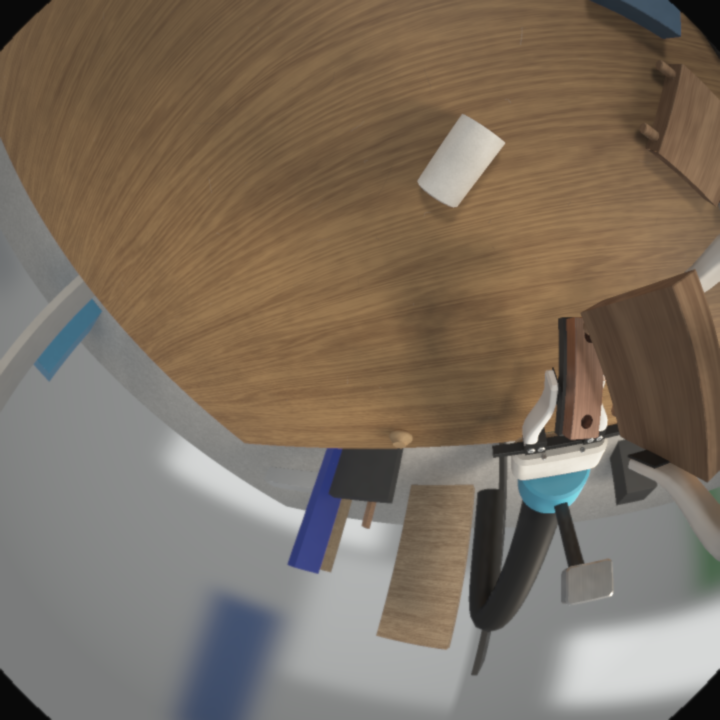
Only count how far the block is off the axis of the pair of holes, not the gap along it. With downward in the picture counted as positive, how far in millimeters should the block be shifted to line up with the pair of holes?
+6.4 mm
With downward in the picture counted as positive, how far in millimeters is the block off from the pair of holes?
-6.4 mm
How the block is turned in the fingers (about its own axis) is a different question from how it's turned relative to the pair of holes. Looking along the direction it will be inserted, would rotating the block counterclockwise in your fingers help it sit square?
No
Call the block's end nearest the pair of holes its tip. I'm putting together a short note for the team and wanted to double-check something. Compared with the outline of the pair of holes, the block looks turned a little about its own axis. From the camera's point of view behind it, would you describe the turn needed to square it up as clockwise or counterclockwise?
Clockwise
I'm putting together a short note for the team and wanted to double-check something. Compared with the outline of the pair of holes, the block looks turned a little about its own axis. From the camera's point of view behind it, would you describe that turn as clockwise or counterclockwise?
Counterclockwise
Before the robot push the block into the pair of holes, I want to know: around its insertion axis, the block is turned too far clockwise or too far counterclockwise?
Too far counterclockwise
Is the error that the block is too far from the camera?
Yes
